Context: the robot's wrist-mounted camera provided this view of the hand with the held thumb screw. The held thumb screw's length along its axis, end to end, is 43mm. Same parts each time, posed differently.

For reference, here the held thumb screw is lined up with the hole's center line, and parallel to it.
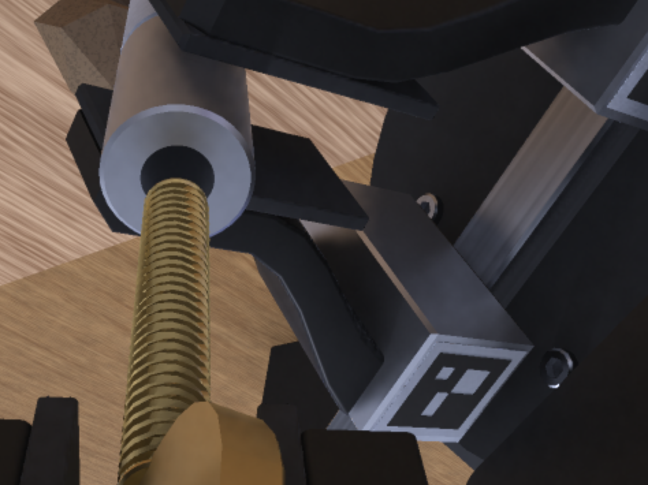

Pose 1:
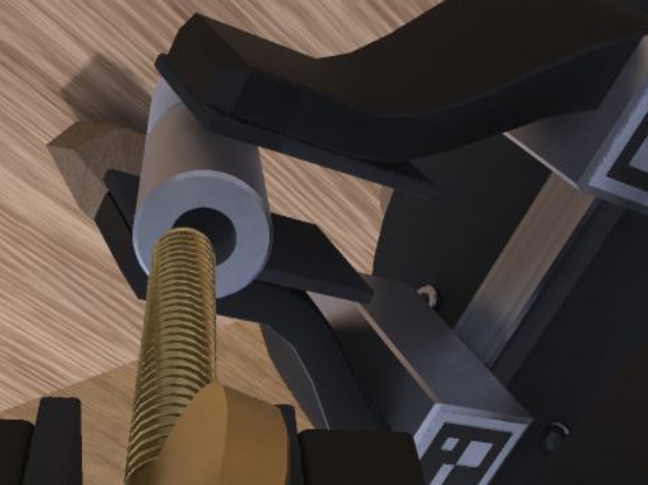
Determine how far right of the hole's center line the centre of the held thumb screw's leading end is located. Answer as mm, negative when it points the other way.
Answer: -1.6

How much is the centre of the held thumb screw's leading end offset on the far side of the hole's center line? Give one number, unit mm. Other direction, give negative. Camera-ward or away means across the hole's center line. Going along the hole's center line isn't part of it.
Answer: -2.8

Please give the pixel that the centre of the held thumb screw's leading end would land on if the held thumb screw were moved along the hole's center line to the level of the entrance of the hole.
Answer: (184, 208)

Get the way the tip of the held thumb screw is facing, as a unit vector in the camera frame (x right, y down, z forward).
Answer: [-0.02, -0.41, 0.91]
